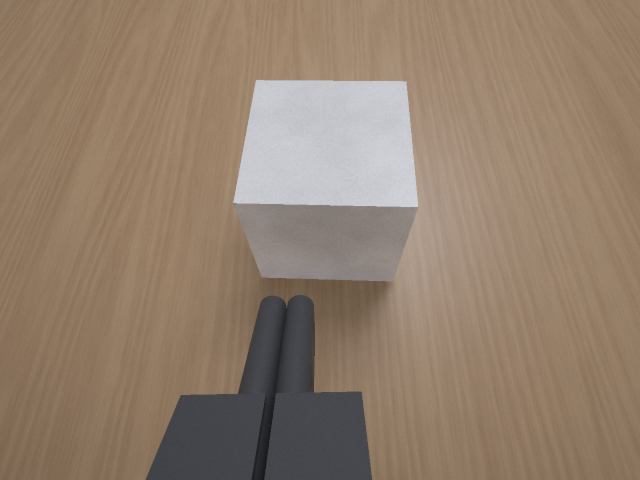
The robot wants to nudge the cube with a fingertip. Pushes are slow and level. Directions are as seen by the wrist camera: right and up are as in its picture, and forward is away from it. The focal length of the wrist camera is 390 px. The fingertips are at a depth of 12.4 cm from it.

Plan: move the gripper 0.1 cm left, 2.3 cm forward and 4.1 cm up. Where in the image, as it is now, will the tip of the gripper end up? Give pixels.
(291, 197)

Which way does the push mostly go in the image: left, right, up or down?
up

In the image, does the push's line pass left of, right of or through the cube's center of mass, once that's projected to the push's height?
Left of it

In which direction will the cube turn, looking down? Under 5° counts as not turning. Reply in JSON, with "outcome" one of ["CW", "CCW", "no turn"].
{"outcome": "CW"}
